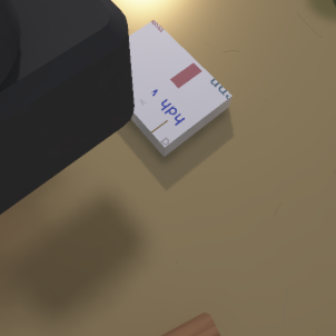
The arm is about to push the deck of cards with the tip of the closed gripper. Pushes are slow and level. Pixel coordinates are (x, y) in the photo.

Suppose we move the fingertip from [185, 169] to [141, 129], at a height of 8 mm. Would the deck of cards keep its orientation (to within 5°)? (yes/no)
no
